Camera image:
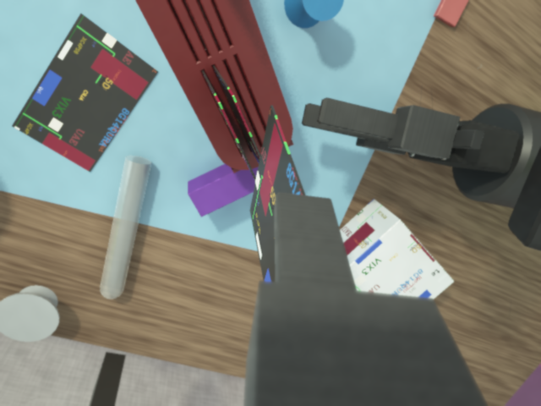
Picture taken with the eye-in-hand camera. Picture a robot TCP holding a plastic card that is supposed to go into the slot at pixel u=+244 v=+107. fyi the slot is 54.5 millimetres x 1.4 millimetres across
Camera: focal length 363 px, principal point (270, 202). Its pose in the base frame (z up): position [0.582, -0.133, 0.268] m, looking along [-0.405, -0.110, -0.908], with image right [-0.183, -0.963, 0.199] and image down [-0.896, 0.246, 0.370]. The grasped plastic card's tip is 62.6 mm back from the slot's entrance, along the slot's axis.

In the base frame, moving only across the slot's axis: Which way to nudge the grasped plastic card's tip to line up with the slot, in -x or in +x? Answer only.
+x

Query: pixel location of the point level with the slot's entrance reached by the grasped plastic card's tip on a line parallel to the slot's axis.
(231, 113)

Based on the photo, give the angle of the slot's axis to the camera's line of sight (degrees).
22.0°

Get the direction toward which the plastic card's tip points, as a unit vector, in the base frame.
[0.36, -0.08, -0.93]

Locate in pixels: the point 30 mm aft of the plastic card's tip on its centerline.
(272, 214)

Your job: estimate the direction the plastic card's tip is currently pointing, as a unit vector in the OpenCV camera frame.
[-0.18, -0.68, 0.71]

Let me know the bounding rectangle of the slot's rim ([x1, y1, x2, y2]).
[224, 61, 262, 146]

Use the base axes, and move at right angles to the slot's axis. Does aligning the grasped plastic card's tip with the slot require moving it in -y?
yes

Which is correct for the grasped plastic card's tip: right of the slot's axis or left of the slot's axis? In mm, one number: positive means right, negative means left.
-8

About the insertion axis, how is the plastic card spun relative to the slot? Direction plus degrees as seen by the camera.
CW 28.8°

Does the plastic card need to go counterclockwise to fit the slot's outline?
Yes

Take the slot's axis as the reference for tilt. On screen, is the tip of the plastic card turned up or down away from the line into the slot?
up

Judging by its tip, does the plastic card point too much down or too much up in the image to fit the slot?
up

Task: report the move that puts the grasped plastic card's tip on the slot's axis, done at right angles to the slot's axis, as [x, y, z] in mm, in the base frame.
[1.6, -7.9, 0.0]

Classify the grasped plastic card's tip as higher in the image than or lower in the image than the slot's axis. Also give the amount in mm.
lower, 3 mm

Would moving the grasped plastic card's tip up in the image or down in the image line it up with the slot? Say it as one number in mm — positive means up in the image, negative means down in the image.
3

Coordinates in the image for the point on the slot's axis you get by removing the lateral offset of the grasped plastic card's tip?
(277, 155)

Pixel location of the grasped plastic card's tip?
(259, 163)

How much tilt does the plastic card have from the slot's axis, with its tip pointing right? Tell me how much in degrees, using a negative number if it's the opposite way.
5.6

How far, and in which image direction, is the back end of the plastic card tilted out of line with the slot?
5.6° to the left
